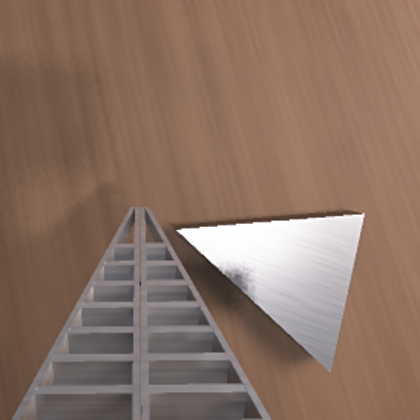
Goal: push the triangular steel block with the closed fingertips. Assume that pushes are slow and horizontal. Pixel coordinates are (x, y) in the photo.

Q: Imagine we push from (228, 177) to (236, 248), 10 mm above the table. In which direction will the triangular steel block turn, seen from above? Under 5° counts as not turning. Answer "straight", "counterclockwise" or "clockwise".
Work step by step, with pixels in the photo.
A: In the photo, it goes mostly down.
The center of mass is at (284, 265).
The push's line passes left of the center of mass.
Pushing down, left of the center of mass, turns it counterclockwise.
Answer: counterclockwise
